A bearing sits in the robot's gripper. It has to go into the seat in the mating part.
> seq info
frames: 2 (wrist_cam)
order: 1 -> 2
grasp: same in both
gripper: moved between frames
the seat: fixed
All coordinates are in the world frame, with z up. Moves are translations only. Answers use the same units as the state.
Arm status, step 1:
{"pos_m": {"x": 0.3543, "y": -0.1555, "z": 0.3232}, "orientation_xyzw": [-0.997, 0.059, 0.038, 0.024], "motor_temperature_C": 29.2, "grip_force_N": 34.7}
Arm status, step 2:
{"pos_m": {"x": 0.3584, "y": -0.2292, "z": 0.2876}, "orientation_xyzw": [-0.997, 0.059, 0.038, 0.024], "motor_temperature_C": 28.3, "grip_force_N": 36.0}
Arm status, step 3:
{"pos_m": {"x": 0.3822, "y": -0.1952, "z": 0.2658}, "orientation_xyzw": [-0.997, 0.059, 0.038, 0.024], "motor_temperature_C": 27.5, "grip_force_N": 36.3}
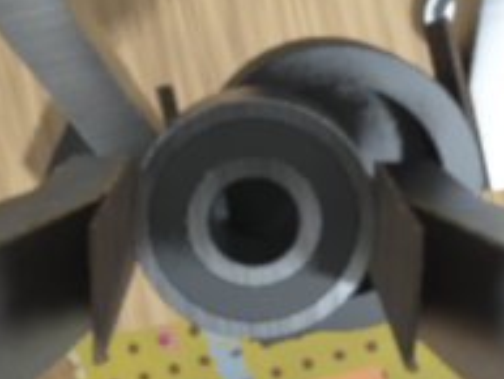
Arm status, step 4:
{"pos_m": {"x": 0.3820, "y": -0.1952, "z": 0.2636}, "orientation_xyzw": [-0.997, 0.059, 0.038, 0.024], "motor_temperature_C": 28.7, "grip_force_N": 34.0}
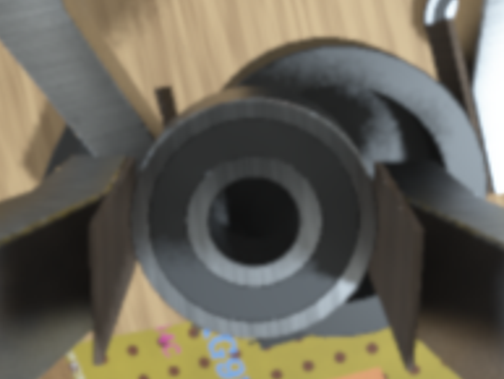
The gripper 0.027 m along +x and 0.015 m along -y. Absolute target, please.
{"x": 0.4090, "y": -0.2102, "z": 0.2636}
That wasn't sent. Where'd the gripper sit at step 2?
{"x": 0.3584, "y": -0.2292, "z": 0.2876}
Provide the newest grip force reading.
34.0 N
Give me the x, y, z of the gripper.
{"x": 0.3820, "y": -0.1952, "z": 0.2636}
